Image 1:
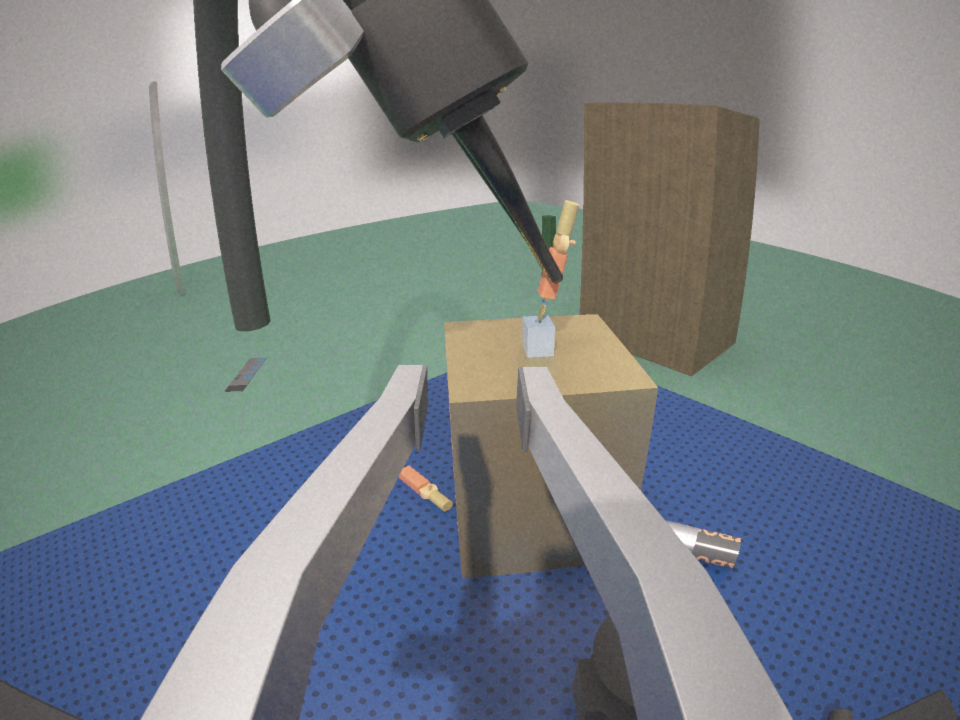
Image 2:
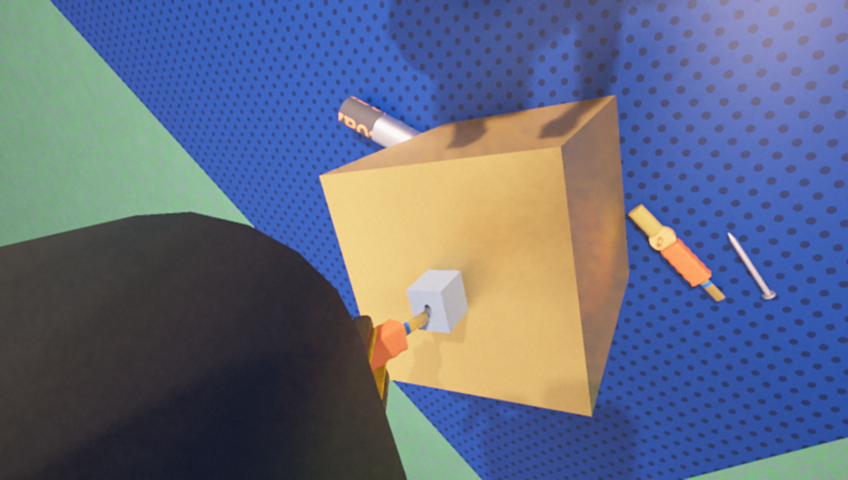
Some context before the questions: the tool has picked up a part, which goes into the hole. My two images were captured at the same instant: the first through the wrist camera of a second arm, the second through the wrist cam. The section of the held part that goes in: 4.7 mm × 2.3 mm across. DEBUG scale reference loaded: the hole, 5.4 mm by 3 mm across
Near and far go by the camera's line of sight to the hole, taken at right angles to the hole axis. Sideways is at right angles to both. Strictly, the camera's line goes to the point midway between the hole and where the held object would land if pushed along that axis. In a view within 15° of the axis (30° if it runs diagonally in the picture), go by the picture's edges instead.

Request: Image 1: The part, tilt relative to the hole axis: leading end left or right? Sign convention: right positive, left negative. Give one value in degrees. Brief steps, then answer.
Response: Leading end at (539, 319)
50 mm back along its center line: (565, 226)
If it were straight, that would be at (540, 222)
The difference has a component of 25.1 px right
At about 2.09 px/mm, that's 25.1 / 2.09 = 12.0 mm
Its back end leans asin(12.0 / 50) = 14° that way, so its leading end points left
So: -14
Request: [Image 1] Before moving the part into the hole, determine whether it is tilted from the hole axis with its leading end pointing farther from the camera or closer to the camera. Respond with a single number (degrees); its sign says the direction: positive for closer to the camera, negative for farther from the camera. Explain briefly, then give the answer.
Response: If it were straight, the part would be seen about 69° from end-on
It's seen about 68° from end-on
Its back end leans 69 - 68 = 1° closer to the camera, so its leading end points farther from the camera
So: -1
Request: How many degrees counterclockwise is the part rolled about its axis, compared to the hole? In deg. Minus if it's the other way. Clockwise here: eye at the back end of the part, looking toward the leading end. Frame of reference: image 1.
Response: 0
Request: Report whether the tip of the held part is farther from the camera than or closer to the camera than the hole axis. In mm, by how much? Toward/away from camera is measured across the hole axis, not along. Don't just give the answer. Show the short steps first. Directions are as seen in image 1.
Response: Image 1: leading end at (539, 319), hole at (538, 321)
Image 2: leading end at (426, 316), hole at (428, 311)
Let g be the gap along the axis, d the offset away from image 1's camera, and s the offset to the right in image 1
s ≈ 0.6 mm
In image 1 it looks 1.1 mm out along the axis: 0.93 g + 0.36 d = 1.1
In image 2 it looks 0.7 mm across the axis (right is positive): 0.59 d - 0.81 s = 0.7
Solving: g = 0.4 mm, d = 2.0 mm
So: farther, 2.0 mm
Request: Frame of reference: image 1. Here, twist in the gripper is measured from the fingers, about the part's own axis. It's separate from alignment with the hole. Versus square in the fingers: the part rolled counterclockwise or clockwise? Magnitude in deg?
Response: counterclockwise, 1 degree
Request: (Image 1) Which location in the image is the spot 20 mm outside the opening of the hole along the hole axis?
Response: (538, 283)
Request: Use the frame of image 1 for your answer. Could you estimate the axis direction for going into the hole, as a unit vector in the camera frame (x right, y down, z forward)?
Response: [0.03, 0.90, 0.43]
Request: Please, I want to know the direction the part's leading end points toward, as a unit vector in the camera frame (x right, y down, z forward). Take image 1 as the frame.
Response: [-0.21, 0.86, 0.47]
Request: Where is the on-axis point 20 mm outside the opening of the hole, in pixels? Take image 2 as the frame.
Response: (398, 344)
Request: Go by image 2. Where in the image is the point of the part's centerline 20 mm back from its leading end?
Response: (384, 342)
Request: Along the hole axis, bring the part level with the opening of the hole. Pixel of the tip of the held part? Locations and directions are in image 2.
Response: (426, 315)
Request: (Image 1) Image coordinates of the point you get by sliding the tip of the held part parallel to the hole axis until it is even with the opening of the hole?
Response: (539, 320)
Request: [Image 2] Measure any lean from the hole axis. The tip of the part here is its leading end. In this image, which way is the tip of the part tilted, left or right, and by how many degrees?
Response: Right, 12 degrees
